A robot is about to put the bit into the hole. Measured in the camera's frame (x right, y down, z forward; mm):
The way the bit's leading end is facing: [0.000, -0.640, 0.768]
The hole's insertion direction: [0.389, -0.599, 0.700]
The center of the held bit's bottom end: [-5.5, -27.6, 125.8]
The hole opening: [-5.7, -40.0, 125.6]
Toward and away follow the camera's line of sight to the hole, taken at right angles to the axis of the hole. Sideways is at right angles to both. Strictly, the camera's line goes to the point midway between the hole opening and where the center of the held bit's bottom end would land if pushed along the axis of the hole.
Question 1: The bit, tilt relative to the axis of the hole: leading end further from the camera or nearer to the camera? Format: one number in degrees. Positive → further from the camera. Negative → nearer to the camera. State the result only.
16
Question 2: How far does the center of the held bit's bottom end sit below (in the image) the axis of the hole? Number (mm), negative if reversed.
8.8
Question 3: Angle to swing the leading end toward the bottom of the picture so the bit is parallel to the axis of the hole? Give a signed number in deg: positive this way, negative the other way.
16
